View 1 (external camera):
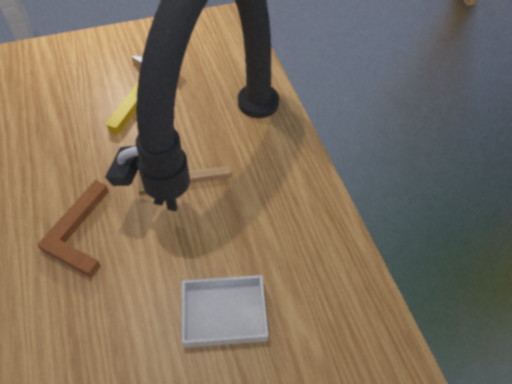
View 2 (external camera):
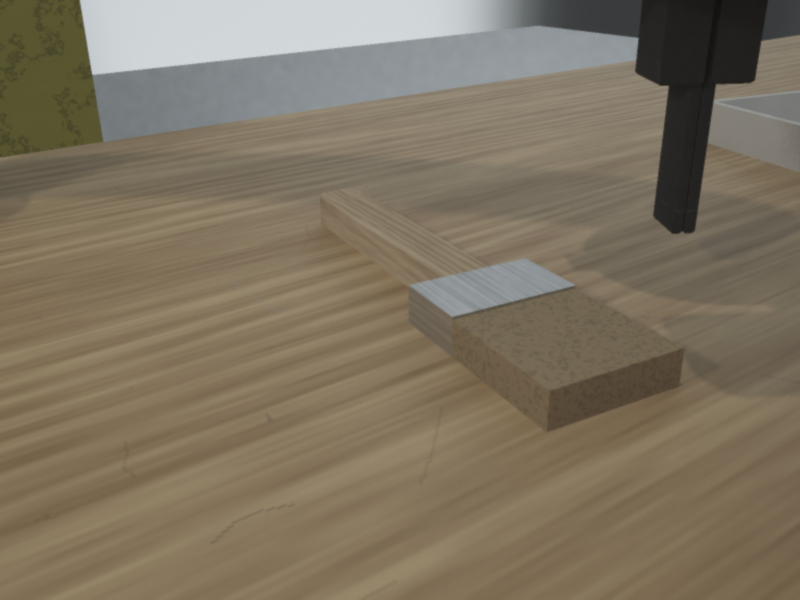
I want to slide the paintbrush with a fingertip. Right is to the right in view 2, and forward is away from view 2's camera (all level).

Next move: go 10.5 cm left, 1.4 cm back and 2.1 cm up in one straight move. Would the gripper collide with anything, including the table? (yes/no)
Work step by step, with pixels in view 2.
Path of the gripper's tip: (673, 226) to (368, 184)
Height above the table: 1.8 cm to 3.9 cm
Nothing is in the way.
Answer: no
